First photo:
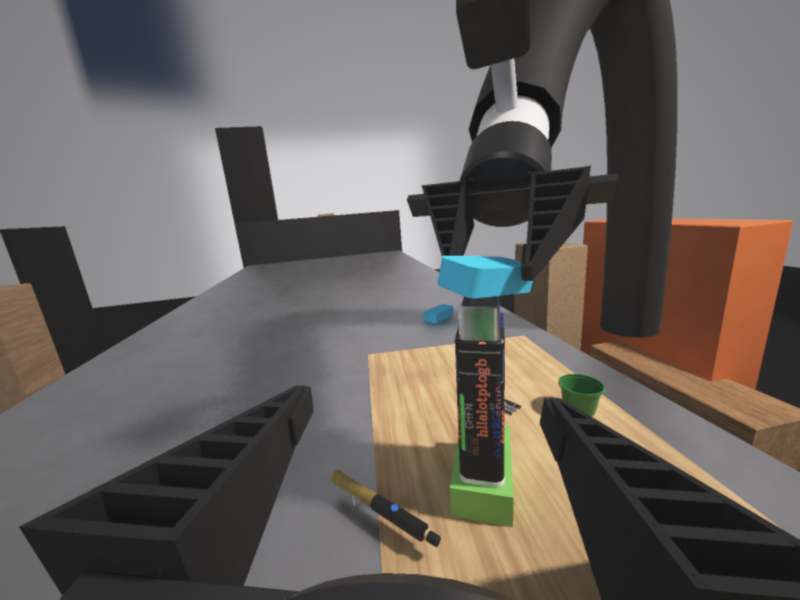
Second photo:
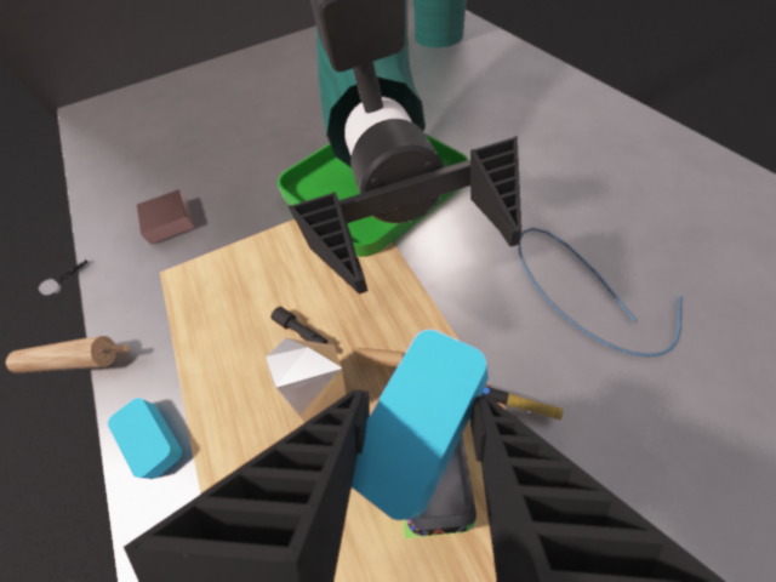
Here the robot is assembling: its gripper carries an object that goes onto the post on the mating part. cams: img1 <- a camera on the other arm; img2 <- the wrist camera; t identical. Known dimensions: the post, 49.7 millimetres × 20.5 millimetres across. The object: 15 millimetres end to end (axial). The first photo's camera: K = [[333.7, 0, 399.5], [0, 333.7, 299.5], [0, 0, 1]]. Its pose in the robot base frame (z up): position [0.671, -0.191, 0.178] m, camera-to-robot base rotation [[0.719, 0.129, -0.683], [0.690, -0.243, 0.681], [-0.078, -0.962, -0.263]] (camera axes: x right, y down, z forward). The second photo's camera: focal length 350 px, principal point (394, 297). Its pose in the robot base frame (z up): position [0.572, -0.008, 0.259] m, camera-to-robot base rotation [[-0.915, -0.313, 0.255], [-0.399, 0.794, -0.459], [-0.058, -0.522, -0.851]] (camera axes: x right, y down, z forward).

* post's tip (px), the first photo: (480, 295)
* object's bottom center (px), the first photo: (485, 287)
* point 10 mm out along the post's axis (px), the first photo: (480, 278)
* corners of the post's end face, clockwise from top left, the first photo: (466, 285), (499, 284), (499, 308), (457, 308)
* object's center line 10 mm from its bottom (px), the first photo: (489, 270)
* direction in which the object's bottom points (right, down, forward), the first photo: [-0.14, 0.94, 0.30]
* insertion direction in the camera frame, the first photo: [0.08, 0.96, 0.26]
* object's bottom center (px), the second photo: (424, 422)
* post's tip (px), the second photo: (434, 443)
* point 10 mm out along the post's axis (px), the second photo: (435, 438)
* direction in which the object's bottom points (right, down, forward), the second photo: [0.28, 0.47, 0.84]
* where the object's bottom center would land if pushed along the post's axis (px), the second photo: (424, 425)
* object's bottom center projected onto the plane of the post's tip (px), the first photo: (485, 298)
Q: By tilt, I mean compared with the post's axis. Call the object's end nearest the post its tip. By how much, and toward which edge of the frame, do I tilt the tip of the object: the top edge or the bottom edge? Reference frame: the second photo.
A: 2° toward the bottom edge
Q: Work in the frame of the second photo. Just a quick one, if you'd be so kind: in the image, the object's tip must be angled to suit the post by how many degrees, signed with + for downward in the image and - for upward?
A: +2°
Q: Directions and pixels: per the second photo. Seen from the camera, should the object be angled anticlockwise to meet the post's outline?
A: Yes
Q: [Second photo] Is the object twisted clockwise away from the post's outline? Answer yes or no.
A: Yes
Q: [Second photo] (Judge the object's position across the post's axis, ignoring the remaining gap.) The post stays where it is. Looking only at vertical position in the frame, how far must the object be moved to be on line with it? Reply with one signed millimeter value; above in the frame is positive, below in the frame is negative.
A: -5.9 mm
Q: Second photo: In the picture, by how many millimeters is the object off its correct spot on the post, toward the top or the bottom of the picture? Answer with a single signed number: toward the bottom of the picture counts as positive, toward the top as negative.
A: -5.9 mm
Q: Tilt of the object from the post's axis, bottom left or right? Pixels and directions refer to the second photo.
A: right
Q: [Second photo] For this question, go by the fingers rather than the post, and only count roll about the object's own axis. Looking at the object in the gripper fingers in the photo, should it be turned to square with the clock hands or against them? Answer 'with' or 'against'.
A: against
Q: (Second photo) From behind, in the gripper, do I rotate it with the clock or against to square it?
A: against
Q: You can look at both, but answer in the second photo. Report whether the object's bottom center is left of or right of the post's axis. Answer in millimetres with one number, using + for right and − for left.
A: -3.2
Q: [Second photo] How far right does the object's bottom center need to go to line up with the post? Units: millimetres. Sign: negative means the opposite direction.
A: 3.2
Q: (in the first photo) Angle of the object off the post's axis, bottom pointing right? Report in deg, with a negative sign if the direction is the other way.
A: -13
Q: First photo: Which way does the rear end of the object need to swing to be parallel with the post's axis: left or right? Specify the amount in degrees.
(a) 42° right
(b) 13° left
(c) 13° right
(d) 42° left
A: b
